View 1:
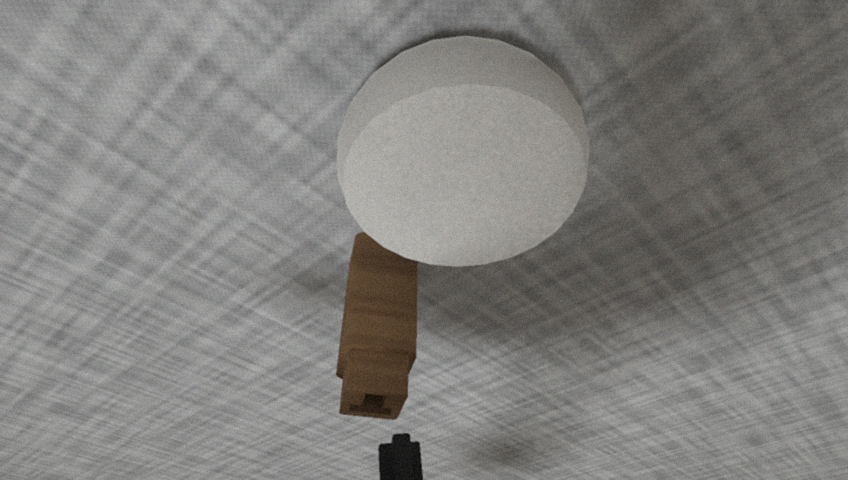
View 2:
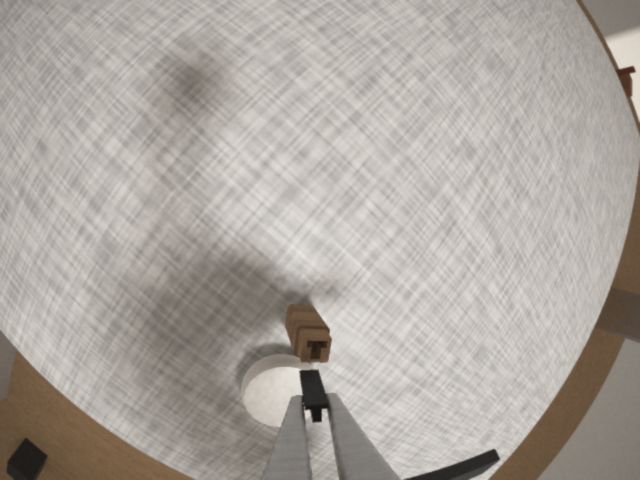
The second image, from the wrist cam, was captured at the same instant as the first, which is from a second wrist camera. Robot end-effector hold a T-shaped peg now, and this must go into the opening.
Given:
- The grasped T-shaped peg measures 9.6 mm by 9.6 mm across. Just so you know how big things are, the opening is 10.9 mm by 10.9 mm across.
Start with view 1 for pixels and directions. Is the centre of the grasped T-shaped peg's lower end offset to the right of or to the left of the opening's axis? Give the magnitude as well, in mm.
right, 6.9 mm
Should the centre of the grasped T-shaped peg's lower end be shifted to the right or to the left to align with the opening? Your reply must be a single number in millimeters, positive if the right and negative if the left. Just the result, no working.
-6.9
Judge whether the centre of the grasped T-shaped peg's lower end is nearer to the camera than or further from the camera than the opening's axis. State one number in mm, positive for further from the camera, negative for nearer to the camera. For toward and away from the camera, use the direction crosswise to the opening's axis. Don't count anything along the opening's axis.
-8.9
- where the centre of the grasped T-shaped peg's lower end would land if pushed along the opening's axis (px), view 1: [401, 389]
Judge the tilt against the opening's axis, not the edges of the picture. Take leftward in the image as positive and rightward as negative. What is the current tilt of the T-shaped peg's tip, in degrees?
6°
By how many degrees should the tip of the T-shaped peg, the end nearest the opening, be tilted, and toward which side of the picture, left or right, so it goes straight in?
6° to the right
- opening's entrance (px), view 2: [316, 350]
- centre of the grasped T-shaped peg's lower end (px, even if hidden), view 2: [308, 377]
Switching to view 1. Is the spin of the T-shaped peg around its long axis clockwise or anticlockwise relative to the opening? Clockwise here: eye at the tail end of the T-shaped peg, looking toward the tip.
anticlockwise
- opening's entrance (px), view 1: [372, 404]
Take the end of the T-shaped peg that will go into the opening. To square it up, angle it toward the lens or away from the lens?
Away from the lens
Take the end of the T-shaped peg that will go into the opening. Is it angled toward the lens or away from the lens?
Toward the lens
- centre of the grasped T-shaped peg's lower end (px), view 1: [399, 439]
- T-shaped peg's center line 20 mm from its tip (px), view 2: [313, 397]
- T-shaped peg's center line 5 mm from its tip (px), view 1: [401, 461]
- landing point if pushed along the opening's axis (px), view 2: [304, 365]
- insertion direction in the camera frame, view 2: [-0.24, -0.12, 0.96]
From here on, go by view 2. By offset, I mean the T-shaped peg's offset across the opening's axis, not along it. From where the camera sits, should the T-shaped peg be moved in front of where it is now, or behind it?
in front
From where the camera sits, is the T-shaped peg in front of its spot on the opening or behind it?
behind
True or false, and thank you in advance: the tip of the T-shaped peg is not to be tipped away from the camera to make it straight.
True
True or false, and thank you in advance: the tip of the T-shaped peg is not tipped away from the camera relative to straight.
False
